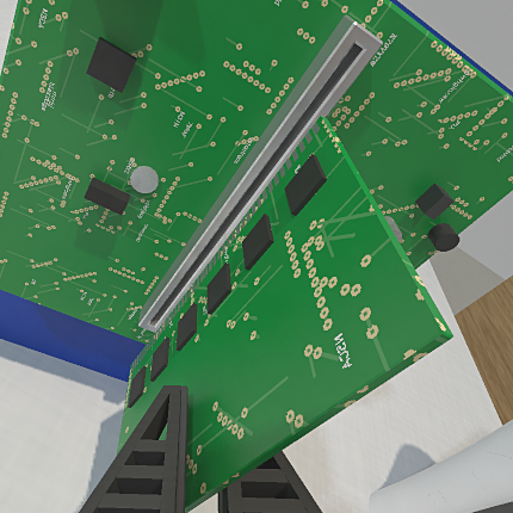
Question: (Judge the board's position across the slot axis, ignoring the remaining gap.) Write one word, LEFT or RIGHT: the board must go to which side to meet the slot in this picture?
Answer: RIGHT
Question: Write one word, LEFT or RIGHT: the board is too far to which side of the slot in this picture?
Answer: LEFT
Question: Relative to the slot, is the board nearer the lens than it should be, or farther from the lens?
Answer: Farther
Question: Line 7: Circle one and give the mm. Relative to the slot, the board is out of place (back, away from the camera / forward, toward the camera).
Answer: Back, away from the camera, 9.4 mm
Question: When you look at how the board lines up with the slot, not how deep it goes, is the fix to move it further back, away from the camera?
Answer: No
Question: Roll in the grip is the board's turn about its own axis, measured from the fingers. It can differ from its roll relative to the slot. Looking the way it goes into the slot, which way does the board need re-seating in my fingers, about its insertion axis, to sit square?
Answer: Counterclockwise
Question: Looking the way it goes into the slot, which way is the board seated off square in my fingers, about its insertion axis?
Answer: Clockwise
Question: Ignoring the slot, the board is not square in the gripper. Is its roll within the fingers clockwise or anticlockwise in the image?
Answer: Clockwise
